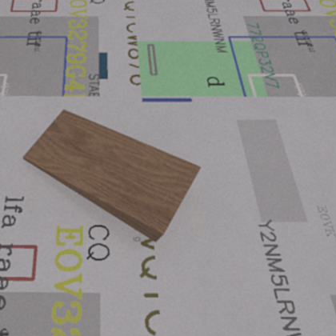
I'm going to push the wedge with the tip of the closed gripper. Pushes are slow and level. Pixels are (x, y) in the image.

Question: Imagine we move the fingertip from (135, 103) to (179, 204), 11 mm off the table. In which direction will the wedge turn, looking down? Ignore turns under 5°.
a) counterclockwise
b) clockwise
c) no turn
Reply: b
